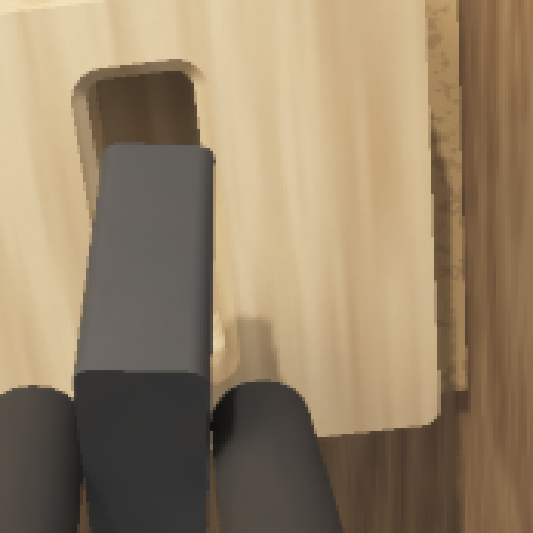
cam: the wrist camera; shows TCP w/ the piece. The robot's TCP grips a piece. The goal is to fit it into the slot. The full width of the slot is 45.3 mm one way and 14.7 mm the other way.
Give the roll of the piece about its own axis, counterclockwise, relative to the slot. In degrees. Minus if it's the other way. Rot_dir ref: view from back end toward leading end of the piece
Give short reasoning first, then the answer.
Across its leading end, its midline runs from [110, 274] to [213, 276]
Matched to the slot, that would run from [111, 278] to [212, 272]
So it's rolled about 7° clockwise
So: -7

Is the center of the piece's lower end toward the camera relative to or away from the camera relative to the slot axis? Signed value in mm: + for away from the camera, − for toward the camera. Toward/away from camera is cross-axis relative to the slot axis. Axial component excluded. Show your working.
Leading end at [161, 275], slot at [159, 235]
Gap along the axis ≈ 13.2 mm
Pushed straight in, it lands at [161, 238]
Its miss has a component of 2.5 px away from the camera
Scale that way ≈ 6.61 px/mm
Offset = 2.5 / 6.61 = 0.4 mm
So: 0.4

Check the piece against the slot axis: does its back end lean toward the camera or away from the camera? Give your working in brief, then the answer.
If it were straight, the piece would be seen about 23° from end-on
It's seen about 46° from end-on
Its back end leans 46 - 23 = 23° away from the camera, so its leading end points toward the camera
So: away

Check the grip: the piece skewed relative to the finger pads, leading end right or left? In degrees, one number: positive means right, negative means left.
4

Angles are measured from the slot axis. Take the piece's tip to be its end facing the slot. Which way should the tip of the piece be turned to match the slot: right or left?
Left
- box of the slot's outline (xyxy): [83, 71, 228, 381]
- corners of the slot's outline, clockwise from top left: [83, 85], [192, 71], [228, 370], [130, 381]
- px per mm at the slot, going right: 7.1
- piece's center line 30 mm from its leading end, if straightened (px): [162, 386]
